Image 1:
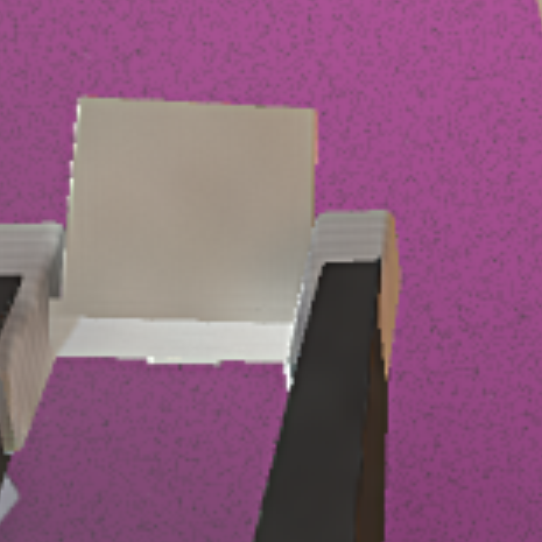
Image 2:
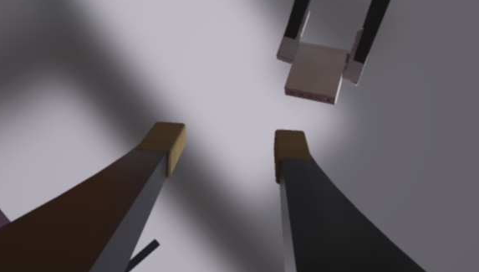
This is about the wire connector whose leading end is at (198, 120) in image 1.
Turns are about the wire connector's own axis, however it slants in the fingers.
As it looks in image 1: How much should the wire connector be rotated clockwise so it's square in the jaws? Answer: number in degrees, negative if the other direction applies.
-12
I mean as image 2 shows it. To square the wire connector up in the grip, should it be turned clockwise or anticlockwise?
clockwise
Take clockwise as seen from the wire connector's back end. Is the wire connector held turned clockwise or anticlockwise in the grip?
clockwise
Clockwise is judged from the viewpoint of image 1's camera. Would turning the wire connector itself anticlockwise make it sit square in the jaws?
yes
